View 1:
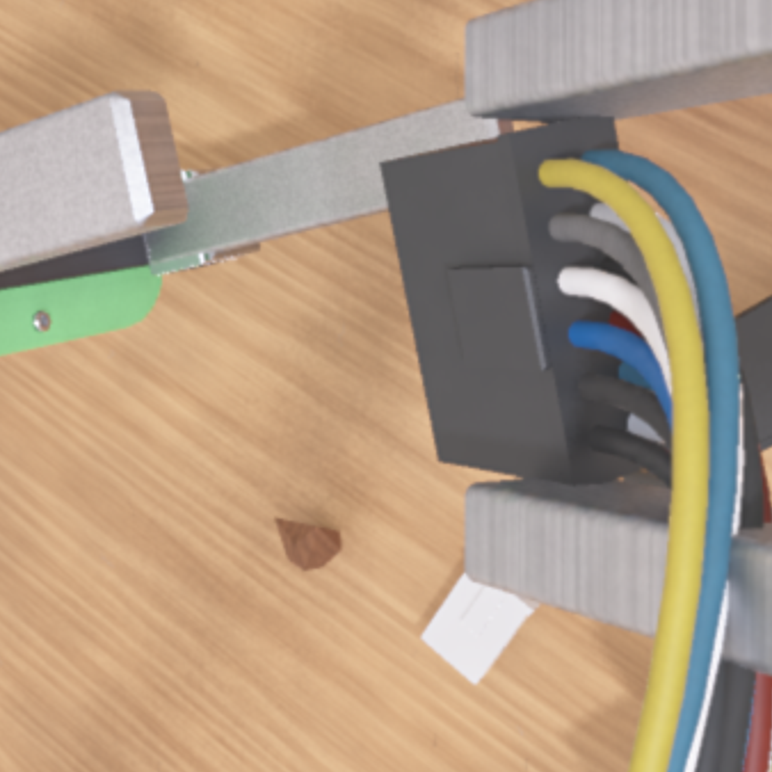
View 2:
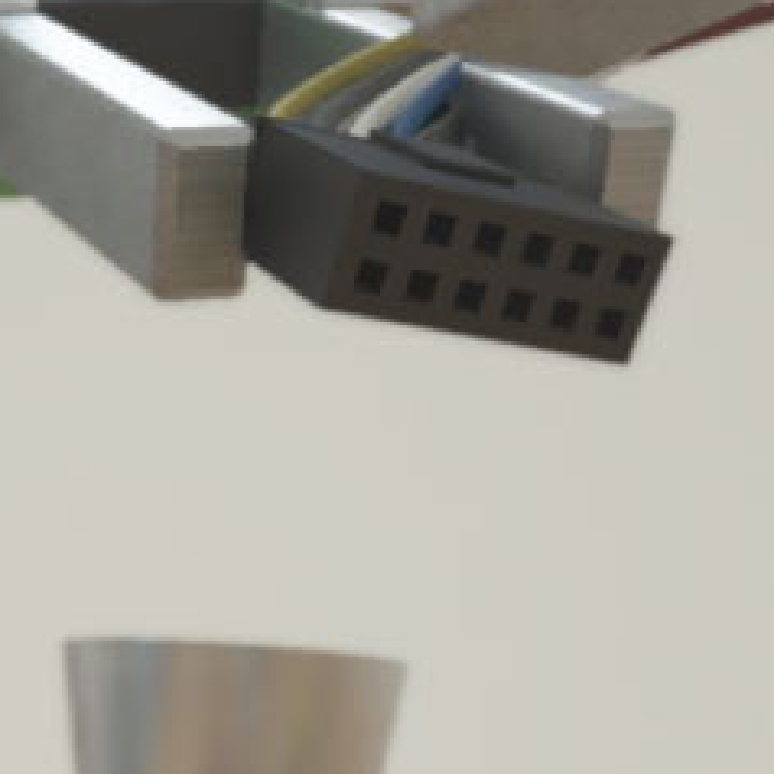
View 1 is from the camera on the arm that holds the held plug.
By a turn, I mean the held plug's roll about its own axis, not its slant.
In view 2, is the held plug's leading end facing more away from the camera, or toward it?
toward

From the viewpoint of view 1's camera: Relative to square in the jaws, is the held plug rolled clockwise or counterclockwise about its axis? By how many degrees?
counterclockwise, 13°

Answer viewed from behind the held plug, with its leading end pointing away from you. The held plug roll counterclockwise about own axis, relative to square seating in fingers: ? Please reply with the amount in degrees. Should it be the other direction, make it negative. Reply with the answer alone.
13

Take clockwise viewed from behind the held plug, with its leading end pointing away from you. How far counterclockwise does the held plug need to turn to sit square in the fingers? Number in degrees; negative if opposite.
-13

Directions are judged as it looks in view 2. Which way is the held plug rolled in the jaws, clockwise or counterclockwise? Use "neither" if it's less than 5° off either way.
clockwise
